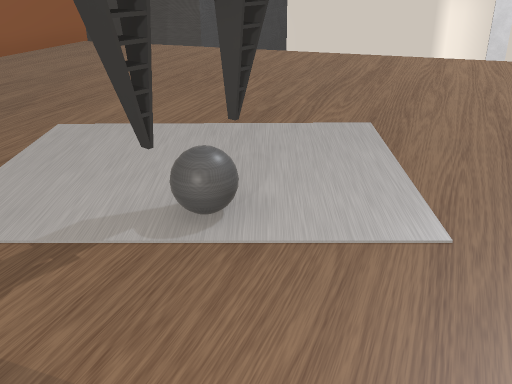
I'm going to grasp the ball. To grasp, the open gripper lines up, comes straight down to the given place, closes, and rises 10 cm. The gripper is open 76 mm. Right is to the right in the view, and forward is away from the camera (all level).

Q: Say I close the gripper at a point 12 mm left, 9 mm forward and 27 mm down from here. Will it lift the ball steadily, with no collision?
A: No.
